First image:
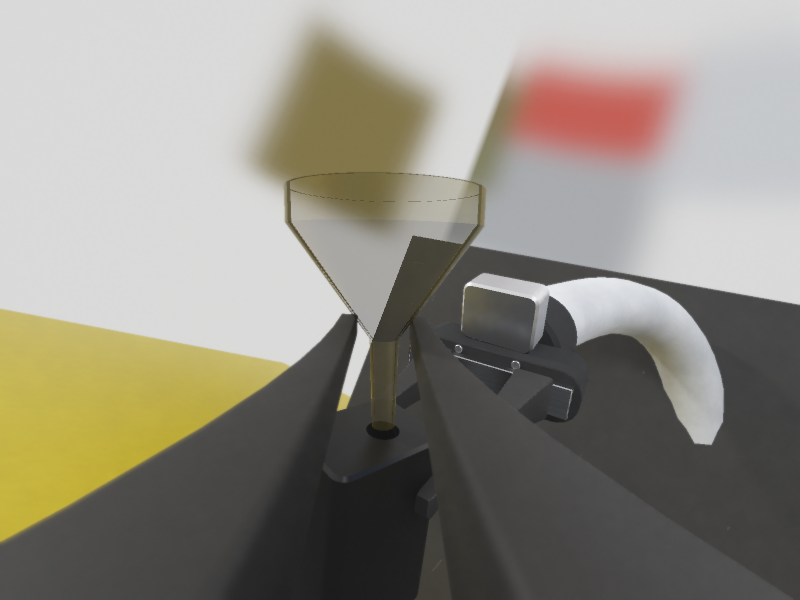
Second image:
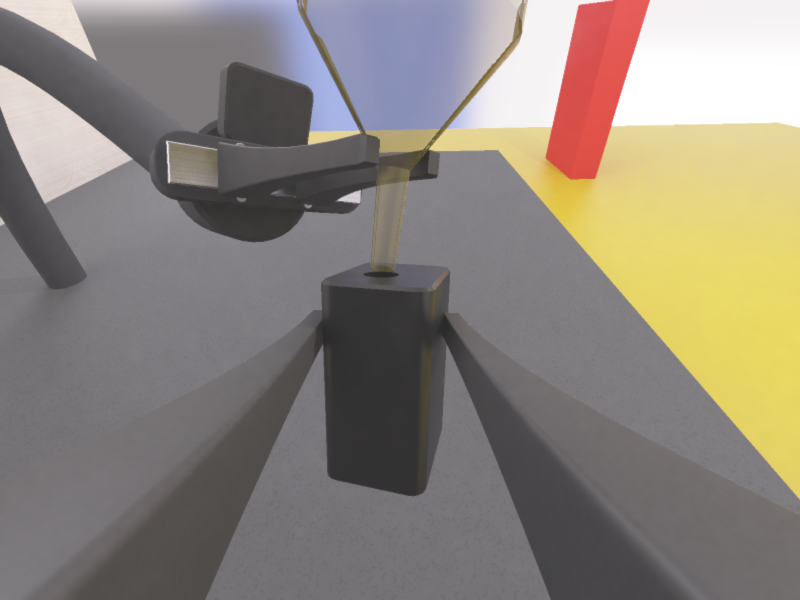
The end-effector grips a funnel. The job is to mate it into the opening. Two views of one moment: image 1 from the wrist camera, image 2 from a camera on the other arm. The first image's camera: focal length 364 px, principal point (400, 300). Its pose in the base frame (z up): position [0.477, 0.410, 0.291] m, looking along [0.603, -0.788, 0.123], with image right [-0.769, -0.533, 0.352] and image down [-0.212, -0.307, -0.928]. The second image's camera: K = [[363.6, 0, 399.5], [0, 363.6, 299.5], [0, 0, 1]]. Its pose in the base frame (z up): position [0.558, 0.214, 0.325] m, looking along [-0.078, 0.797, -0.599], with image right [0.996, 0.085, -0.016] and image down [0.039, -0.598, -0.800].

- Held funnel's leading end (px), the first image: (383, 424)
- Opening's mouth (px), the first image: (382, 430)
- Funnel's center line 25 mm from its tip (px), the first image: (384, 350)
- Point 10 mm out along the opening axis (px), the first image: (386, 401)
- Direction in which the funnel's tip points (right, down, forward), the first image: [-0.02, 0.99, 0.16]
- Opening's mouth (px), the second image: (381, 274)
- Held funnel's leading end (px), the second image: (382, 269)
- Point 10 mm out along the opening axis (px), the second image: (381, 241)
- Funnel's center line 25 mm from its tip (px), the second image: (392, 184)
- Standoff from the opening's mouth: 1.5 mm
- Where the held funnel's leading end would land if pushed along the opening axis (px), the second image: (382, 274)
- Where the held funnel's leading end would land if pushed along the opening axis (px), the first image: (382, 429)
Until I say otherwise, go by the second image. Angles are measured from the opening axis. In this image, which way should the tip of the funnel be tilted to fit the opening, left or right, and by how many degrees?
Right, 6 degrees
